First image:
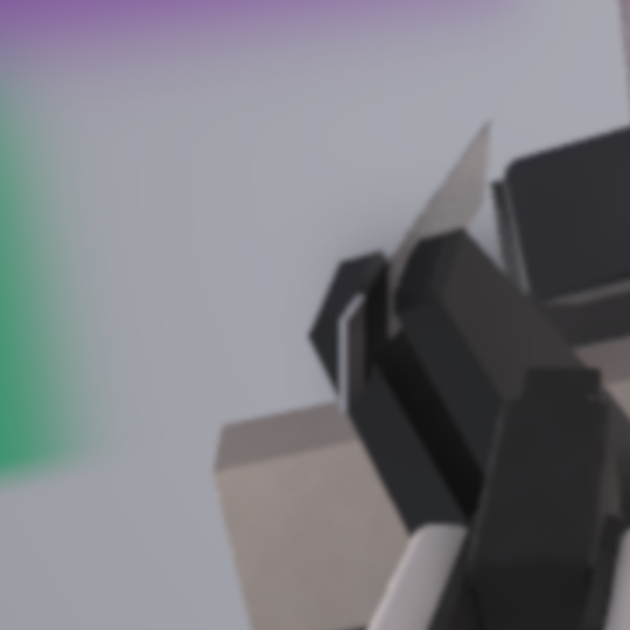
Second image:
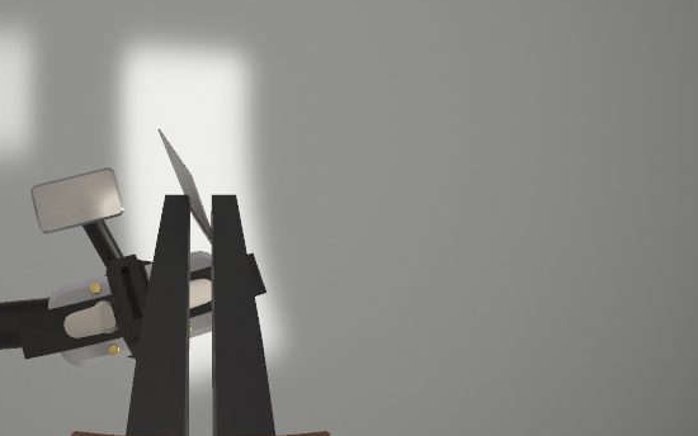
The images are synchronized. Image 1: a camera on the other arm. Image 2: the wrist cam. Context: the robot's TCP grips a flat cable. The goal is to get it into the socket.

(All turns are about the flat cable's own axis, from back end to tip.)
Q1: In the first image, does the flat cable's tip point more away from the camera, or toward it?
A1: toward
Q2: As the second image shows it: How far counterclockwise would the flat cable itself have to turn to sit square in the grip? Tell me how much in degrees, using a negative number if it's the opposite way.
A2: -30.0
